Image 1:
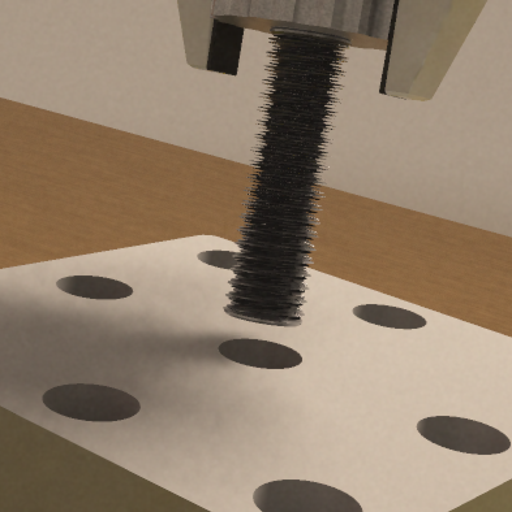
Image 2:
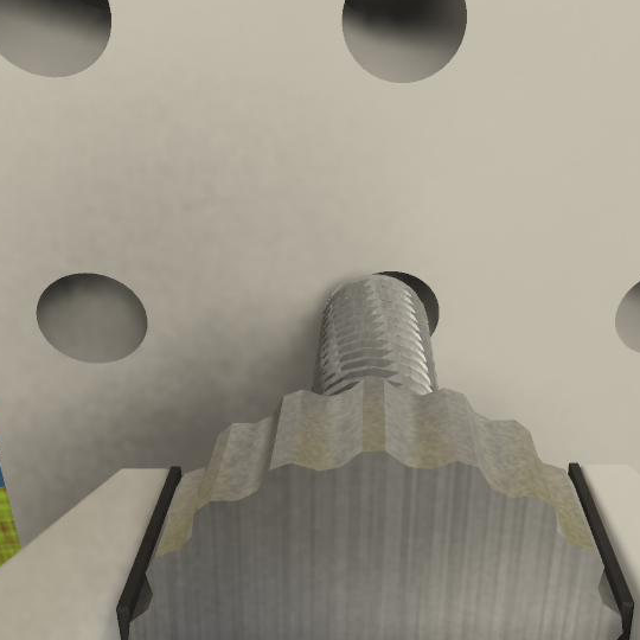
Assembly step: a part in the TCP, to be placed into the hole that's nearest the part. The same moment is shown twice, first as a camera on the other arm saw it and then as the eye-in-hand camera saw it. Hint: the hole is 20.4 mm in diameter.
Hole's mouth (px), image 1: (260, 353)
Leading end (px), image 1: (262, 318)
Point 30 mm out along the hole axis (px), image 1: (278, 233)
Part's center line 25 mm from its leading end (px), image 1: (280, 216)
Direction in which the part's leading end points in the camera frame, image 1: [-0.16, 0.97, 0.16]
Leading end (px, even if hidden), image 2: (374, 321)
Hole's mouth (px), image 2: (388, 316)
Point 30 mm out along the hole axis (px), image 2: (405, 413)
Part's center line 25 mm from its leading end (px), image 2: (374, 385)
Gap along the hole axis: 7.2 mm
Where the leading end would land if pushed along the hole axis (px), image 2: (371, 301)
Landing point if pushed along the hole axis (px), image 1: (258, 346)
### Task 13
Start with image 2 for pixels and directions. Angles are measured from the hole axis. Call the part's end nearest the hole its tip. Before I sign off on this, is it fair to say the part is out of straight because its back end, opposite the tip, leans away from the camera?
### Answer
No
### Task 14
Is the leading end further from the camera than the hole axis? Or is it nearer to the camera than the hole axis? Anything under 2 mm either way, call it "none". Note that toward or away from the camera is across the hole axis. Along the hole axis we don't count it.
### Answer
Nearer
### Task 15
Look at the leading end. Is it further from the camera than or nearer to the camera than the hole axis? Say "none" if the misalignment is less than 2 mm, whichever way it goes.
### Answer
Nearer
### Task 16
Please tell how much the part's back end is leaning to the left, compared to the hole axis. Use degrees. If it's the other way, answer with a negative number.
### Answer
3
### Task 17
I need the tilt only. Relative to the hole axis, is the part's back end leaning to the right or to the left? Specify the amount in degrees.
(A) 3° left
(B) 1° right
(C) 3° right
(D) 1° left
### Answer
A
